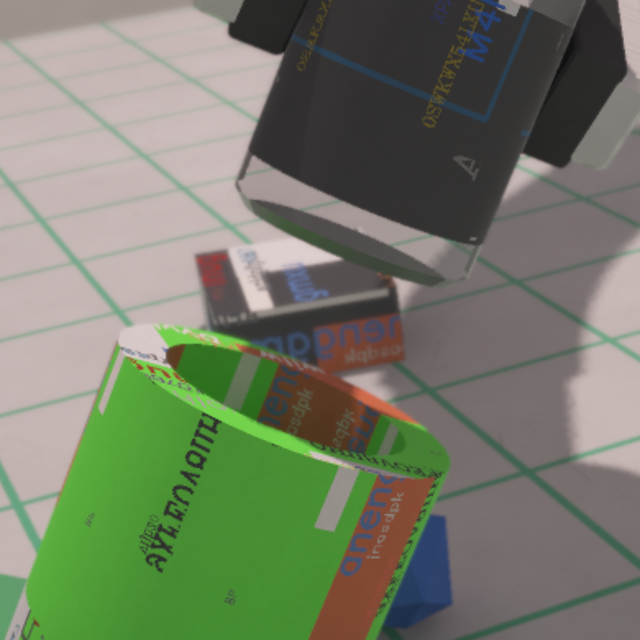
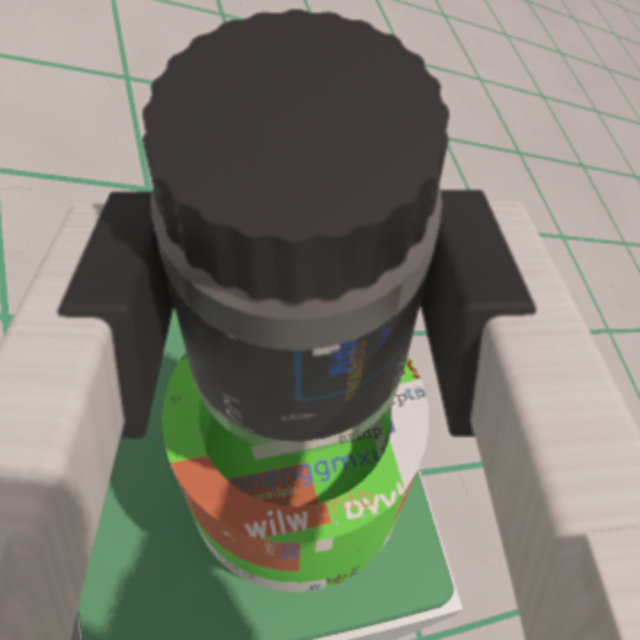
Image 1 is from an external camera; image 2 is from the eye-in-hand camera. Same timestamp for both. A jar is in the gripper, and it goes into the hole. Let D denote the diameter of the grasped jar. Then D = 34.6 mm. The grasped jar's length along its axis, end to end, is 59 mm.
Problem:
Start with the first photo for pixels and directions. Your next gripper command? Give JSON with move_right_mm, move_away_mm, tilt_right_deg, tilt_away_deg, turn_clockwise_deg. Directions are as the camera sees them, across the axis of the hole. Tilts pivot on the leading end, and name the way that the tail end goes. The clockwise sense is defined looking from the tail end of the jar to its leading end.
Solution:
{"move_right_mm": 0.3, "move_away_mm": 0.6, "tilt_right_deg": 0, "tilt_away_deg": 0, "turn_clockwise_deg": 0}
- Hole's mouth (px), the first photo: (287, 397)
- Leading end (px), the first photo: (347, 242)
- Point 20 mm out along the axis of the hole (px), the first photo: (339, 267)
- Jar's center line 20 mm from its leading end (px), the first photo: (402, 106)
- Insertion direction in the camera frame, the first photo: [-0.37, 0.90, 0.22]
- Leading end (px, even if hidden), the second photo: (297, 357)
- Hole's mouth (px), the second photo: (295, 413)
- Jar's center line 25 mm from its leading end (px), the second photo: (297, 278)
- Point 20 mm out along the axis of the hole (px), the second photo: (295, 369)
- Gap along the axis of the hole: 24 mm
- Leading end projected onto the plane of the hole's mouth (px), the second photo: (297, 411)
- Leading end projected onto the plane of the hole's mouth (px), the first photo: (284, 397)
